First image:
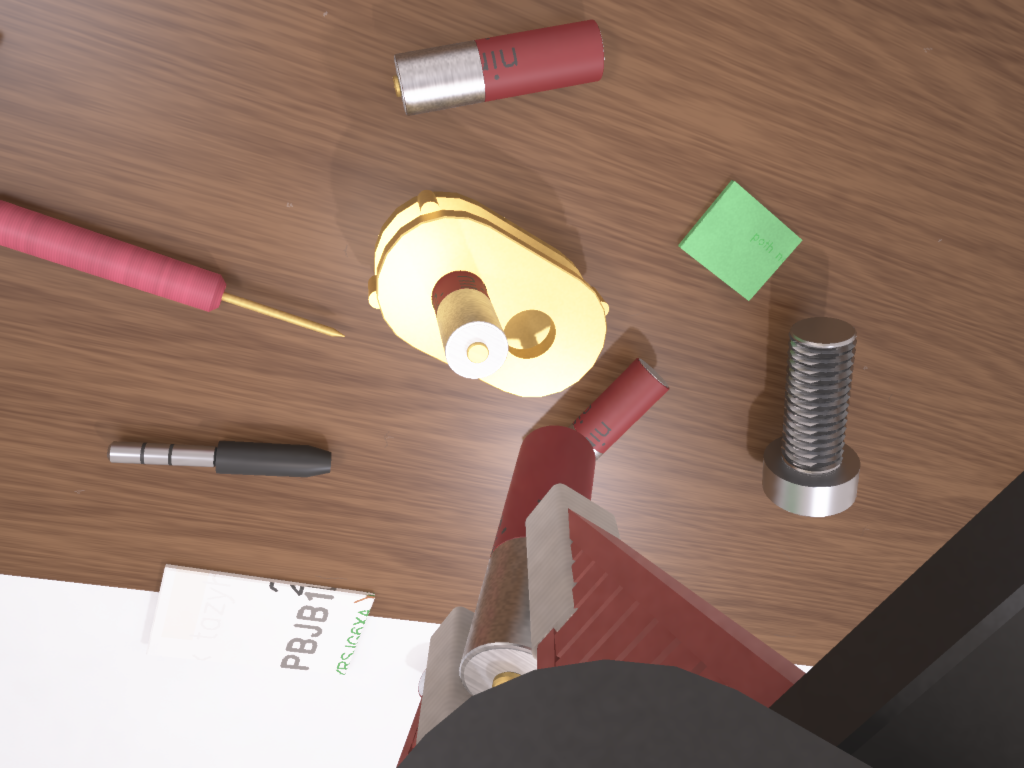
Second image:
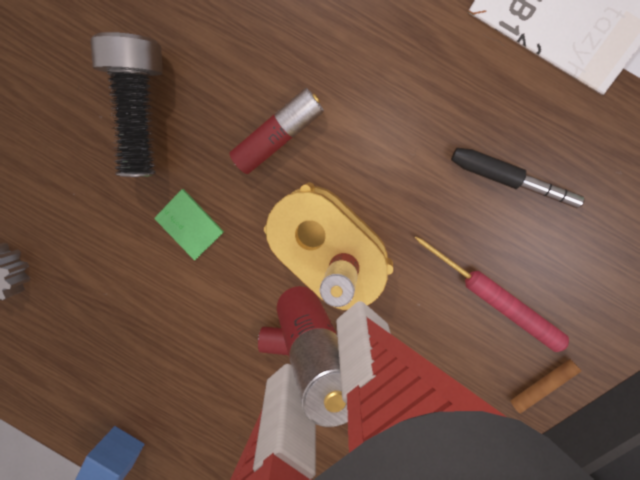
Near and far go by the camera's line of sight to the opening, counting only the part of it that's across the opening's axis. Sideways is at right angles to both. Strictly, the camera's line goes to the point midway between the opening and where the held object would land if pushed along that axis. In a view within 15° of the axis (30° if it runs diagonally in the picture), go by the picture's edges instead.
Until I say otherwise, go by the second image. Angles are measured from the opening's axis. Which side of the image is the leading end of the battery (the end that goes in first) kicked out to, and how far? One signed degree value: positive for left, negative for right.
20.4°
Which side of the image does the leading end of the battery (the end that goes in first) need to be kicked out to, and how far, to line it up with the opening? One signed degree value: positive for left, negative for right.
-20.4°
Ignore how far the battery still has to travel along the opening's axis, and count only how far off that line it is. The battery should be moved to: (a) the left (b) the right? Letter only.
a
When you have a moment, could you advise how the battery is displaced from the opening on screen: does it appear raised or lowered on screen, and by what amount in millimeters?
Lowered, 8 mm
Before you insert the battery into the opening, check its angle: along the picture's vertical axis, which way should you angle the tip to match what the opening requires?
Down
